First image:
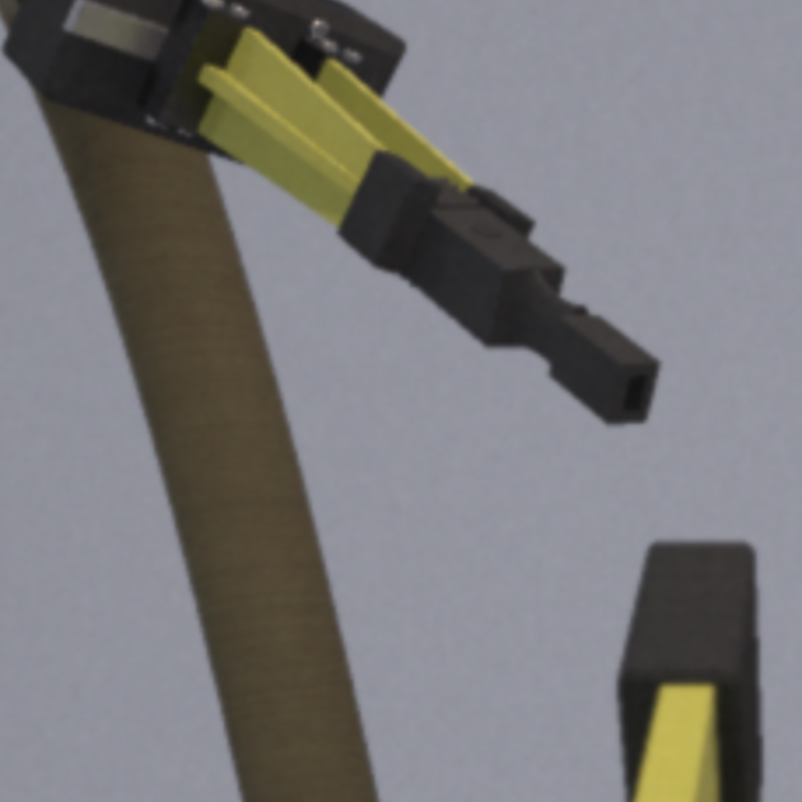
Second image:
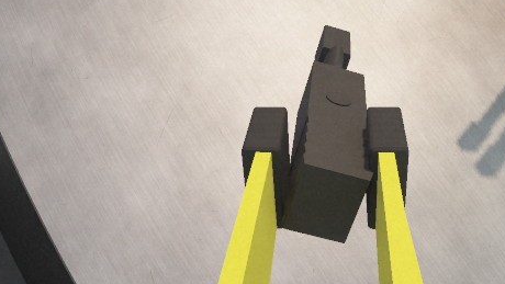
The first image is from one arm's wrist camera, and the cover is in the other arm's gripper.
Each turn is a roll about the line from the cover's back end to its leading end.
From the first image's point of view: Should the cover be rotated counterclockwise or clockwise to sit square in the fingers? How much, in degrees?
Clockwise, 17°
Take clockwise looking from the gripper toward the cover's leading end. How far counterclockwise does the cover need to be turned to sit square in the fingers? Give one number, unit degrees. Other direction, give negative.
17
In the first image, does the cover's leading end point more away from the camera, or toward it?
Toward
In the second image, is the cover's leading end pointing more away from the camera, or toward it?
Away
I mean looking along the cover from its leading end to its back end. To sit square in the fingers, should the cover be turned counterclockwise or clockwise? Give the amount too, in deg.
Clockwise, 17°
